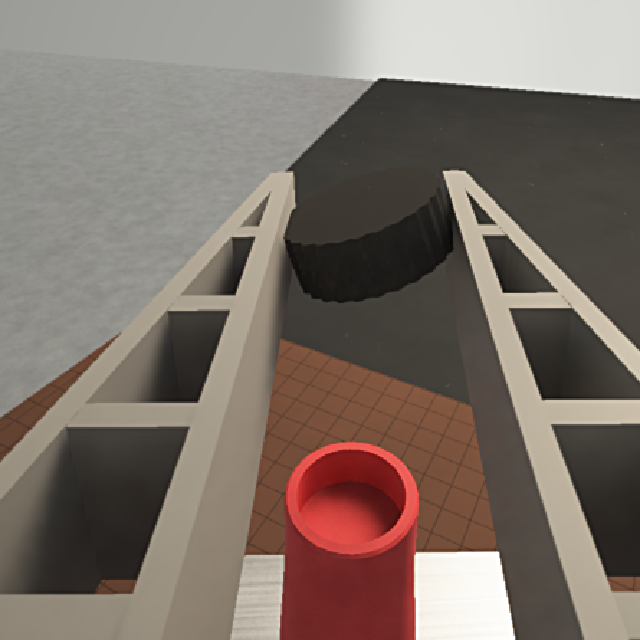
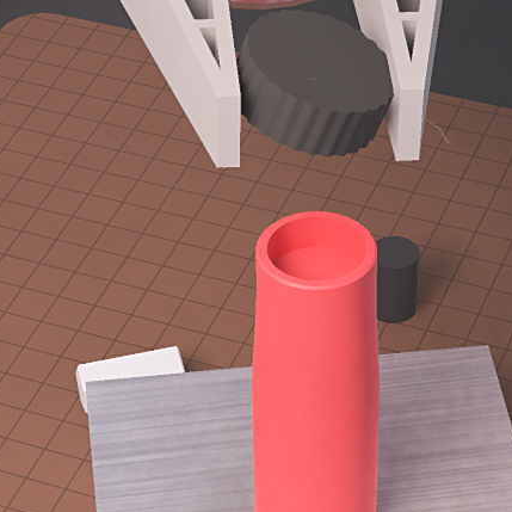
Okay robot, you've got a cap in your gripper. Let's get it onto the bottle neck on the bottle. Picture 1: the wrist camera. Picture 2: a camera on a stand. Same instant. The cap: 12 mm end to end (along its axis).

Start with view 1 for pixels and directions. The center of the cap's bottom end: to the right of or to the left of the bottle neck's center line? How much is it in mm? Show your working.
Lower end at (377, 254), bottle neck at (351, 492)
Gap along the axis ≈ 48.1 mm
Pushed straight on, it lands at (370, 450)
Its miss has a component of 18.1 px to the right
Scale that way ≈ 4.73 px/mm
Offset = 18.1 / 4.73 = 3.8 mm
Answer: right, 3.8 mm
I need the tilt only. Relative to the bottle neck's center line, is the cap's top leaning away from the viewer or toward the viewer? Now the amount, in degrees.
away, 3°
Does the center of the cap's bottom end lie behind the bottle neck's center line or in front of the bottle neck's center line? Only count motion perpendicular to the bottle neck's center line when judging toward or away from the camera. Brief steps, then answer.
View 1: lower end at (377, 254), bottle neck at (351, 492)
View 2: lower end at (303, 103), bottle neck at (316, 248)
Let g be the gap along the axis, d the offset away from view 1's camera, and s the offset to the right in view 1
s ≈ 3.8 mm
In view 1 it looks 40.4 mm out along the axis: 0.67 g + 0.74 d - 0.01 s = 40.4
In view 2 it looks 29.6 mm out along the axis: 0.77 g - 0.64 d - 0.06 s = 29.6
Solving: g = 48.0 mm, d = 11.2 mm
Answer: behind
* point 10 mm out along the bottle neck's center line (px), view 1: (352, 453)
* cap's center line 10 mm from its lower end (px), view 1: (362, 209)
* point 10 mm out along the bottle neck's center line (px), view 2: (316, 213)
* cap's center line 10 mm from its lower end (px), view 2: (319, 66)
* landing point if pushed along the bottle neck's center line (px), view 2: (303, 281)
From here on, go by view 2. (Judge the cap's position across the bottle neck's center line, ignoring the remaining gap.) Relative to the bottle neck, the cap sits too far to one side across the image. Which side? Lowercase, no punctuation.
left
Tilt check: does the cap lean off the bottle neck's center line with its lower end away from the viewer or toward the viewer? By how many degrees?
away, 1°
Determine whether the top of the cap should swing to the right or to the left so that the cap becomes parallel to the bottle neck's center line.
left
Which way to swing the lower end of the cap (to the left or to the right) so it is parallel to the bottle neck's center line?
right
